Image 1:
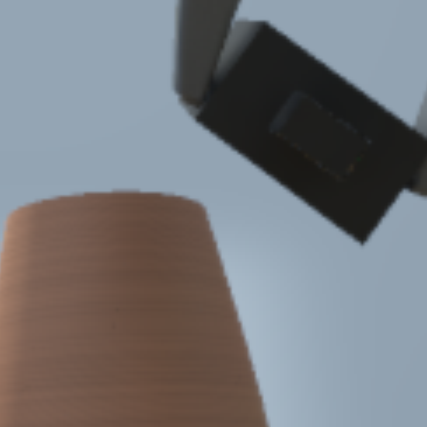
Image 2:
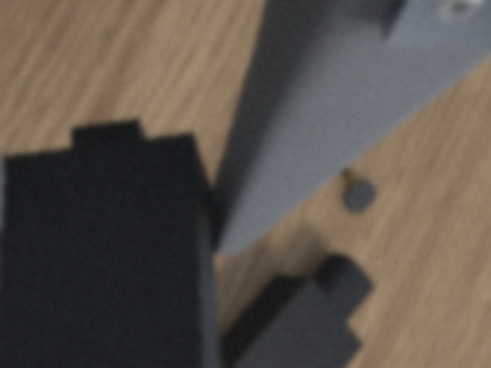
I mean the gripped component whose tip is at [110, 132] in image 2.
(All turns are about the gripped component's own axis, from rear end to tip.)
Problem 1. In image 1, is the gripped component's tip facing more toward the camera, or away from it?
toward

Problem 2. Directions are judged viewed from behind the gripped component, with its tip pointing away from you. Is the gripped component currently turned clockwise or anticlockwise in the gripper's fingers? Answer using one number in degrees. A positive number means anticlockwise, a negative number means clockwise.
+15

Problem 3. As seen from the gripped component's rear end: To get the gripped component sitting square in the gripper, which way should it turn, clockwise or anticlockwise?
clockwise
